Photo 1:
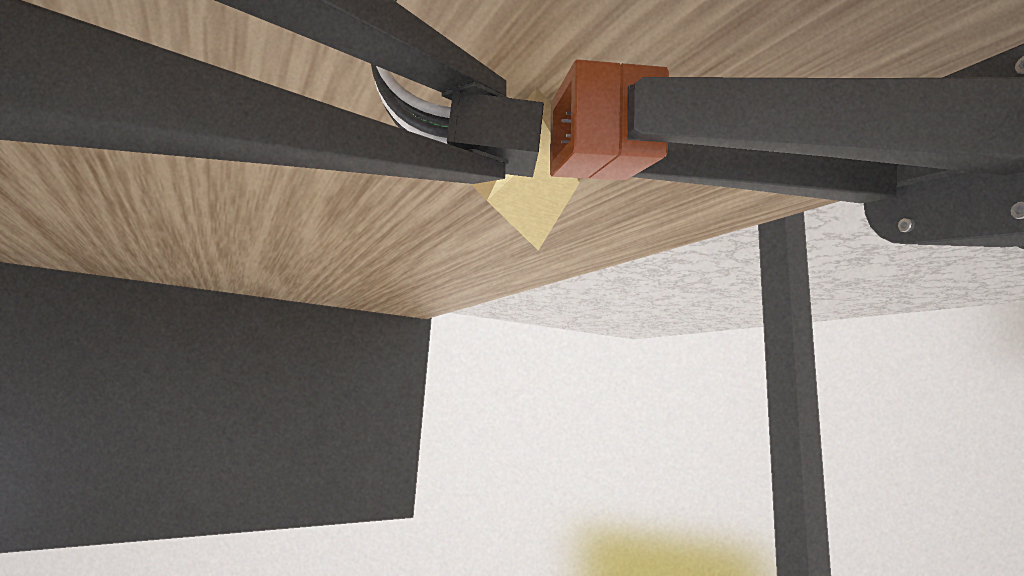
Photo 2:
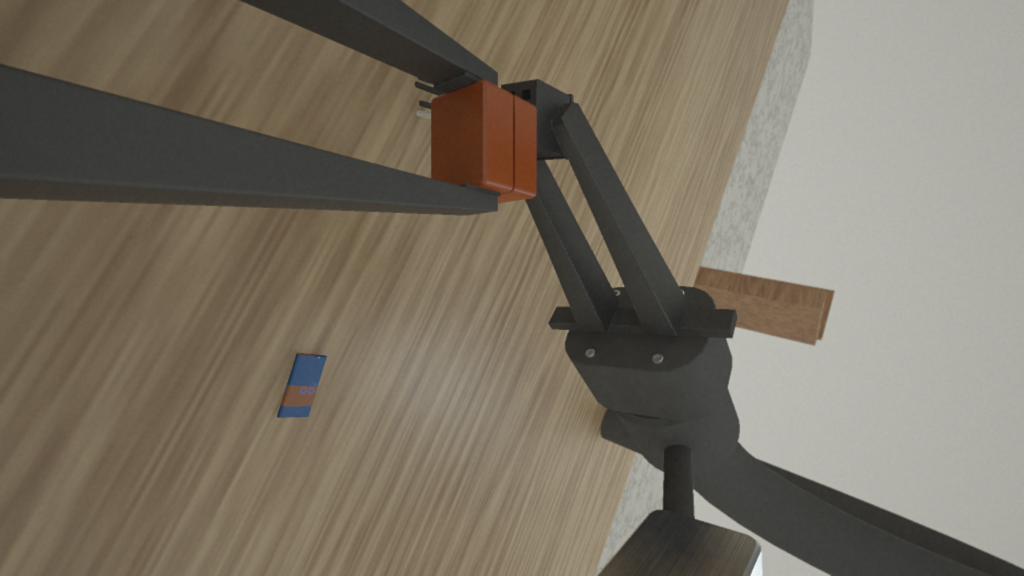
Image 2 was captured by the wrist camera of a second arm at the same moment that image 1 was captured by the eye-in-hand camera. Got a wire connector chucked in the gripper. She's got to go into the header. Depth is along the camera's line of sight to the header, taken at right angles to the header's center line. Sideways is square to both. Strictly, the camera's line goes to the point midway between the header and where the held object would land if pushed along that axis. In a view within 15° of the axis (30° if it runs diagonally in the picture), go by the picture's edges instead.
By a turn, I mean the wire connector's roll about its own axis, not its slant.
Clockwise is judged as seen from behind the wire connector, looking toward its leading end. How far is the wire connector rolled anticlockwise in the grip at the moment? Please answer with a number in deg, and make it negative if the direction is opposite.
6
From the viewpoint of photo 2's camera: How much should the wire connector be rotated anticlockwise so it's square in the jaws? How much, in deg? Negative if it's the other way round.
6
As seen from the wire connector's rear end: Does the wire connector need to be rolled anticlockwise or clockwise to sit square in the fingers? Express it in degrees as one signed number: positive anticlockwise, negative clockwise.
-6
